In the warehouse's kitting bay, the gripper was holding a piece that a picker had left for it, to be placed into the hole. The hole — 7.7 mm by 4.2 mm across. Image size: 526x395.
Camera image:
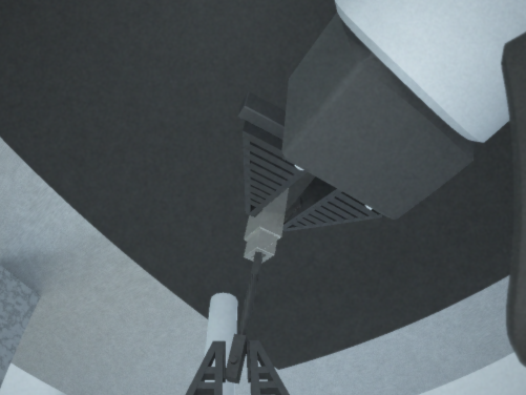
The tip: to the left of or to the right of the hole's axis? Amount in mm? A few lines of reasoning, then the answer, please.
Tip at (259, 255), hole at (258, 256)
Gap along the axis ≈ 0.4 mm
Pushed straight in, it lands at (259, 254)
Its miss has a component of 0.2 px to the right
Scale that way ≈ 2.02 px/mm
Offset = 0.2 / 2.02 = 0.1 mm
Final answer: 0.1 mm right

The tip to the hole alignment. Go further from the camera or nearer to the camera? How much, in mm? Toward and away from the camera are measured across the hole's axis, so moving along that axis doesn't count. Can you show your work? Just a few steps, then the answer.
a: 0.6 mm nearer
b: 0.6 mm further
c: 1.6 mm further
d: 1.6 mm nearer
Tip at (259, 255), hole at (258, 256)
Gap along the axis ≈ 0.4 mm
Pushed straight in, it lands at (259, 254)
Its miss has a component of 1.6 px nearer to the camera
Scale that way ≈ 0.98 px/mm
Offset = 1.6 / 0.98 = 1.6 mm
Final answer: c

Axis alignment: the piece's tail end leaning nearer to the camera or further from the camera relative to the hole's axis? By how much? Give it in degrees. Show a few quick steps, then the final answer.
If it were straight, the piece would be seen about 61° from end-on
It's seen about 57° from end-on
Its tail end leans 61 - 57 = 4° nearer to the camera, so its tip points further from the camera
Final answer: 4° nearer
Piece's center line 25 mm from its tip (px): (249, 300)
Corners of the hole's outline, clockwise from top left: (251, 257), (259, 252), (266, 255), (258, 260)
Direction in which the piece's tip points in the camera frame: [0.22, -0.76, 0.61]
